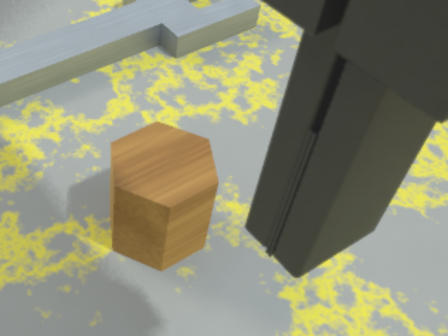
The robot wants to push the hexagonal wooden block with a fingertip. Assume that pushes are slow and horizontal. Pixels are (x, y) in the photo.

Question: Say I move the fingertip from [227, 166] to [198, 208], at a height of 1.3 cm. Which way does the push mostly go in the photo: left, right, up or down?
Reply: down

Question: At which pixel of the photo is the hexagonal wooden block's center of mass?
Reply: [159, 196]

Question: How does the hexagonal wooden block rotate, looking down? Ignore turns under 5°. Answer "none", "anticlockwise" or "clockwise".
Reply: clockwise
